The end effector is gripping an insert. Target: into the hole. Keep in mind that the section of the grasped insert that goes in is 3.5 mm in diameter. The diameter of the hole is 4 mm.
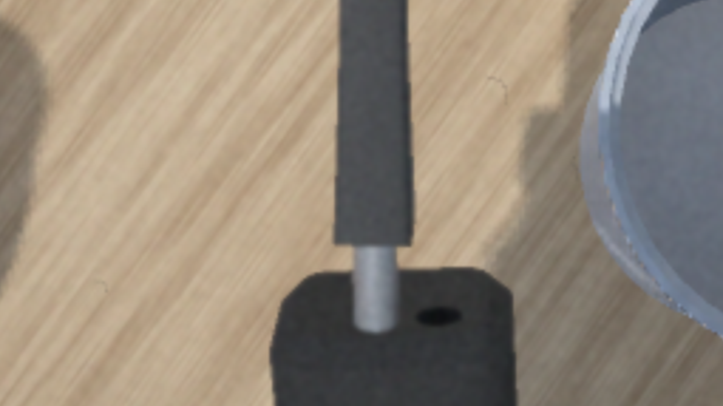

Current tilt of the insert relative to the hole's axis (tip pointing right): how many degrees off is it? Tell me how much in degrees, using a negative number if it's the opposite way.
-4
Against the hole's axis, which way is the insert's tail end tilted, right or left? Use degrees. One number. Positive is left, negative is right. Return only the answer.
-4
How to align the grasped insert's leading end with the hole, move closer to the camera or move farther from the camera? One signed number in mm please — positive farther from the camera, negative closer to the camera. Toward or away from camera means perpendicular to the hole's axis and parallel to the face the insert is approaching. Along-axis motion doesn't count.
3.4
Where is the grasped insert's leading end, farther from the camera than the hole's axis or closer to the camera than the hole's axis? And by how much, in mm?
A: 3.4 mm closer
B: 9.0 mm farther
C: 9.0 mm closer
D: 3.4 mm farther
A
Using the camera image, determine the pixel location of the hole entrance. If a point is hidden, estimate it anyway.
(439, 316)
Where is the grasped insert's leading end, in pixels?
(375, 323)
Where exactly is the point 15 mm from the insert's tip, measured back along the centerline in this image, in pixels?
(374, 148)
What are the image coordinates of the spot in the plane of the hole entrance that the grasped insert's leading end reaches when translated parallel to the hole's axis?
(376, 336)
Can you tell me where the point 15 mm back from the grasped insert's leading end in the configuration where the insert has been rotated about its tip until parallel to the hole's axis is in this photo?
(363, 149)
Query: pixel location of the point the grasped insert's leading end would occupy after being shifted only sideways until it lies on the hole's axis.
(438, 302)
